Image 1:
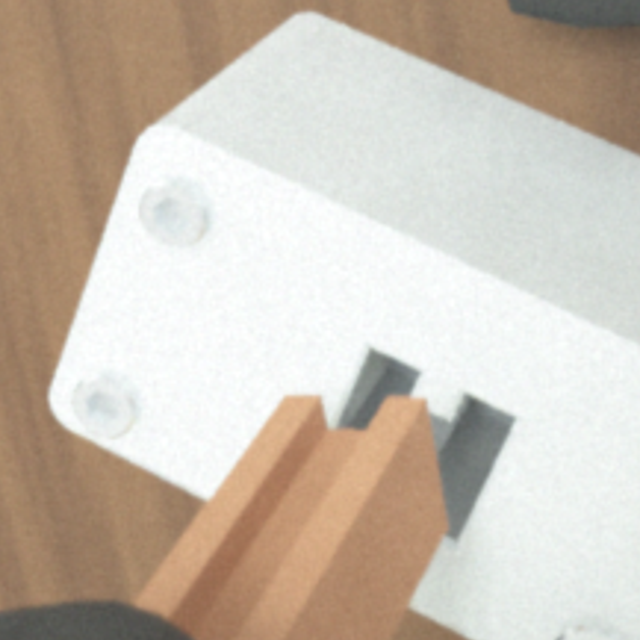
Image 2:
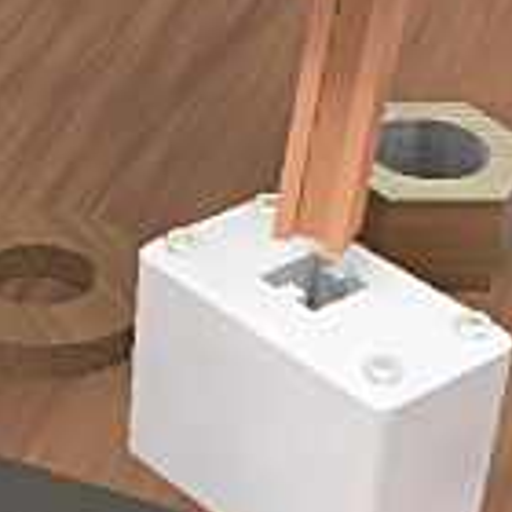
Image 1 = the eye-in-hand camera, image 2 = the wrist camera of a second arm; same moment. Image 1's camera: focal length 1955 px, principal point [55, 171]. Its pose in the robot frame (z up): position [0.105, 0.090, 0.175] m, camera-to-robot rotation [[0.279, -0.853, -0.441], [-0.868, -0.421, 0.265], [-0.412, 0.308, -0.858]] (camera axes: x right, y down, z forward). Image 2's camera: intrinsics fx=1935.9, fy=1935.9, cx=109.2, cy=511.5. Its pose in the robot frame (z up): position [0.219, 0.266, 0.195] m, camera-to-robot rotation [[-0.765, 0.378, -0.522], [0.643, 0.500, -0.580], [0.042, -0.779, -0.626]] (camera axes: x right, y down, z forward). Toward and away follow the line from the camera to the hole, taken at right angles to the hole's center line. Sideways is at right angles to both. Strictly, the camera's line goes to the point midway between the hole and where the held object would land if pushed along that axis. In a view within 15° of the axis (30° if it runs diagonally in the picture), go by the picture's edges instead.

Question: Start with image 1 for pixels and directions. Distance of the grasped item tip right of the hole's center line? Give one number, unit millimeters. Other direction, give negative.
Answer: -2.4
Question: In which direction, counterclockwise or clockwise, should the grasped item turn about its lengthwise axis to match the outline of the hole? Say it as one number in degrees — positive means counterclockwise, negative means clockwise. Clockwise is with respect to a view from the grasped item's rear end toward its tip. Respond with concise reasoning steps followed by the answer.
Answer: Across its tip, its midline runs from [297, 457] to [437, 463]
Matched to the hole, that would run from [300, 426] to [433, 494]
So it's rolled about 29° counterclockwise
Answer: -29
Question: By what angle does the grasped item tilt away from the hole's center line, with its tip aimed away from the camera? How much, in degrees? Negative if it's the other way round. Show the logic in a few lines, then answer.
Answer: Tip at [366, 460]
20 mm back along its center line: [270, 616]
If it were straight, that would be at [280, 595]
The difference has a component of 24.0 px farther from the camera
At about 12.64 px/mm, that's 24.0 / 12.64 = 1.9 mm
Its rear end leans asin(1.9 / 20) = 5° that way, so its tip points closer to the camera
Answer: -5
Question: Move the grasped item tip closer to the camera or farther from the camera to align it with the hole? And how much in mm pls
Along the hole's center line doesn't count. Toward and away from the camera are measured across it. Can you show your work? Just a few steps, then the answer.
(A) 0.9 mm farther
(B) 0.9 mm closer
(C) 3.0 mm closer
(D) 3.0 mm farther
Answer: Image 1: tip at [366, 460], hole at [412, 447]
Image 2: tip at [315, 232], hole at [313, 279]
Let g be the gap along the axis, d the offset away from image 1's camera, and s the offset to the right in image 1
s ≈ -2.4 mm
In image 1 it looks 2.5 mm out along the axis: 0.5 g + 0.87 d + 0.01 s = 2.5
In image 2 it looks 6.8 mm out along the axis: 0.85 g + 0.35 d + 0.38 s = 6.8
Solving: g = 10.3 mm, d = -3.0 mm
Answer: D
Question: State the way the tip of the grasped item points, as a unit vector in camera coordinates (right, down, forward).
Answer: [0.44, -0.39, 0.81]
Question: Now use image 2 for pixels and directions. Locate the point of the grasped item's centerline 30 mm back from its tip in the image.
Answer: [354, 39]
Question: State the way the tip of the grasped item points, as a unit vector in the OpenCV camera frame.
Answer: [-0.12, 0.81, 0.57]
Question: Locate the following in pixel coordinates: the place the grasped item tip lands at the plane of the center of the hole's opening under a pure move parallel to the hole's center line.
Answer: [308, 291]
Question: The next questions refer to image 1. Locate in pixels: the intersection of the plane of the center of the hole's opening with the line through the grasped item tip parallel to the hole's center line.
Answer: [402, 402]
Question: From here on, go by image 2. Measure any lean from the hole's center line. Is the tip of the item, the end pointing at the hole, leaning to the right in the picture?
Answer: No
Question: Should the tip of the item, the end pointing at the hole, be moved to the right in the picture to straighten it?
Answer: Yes
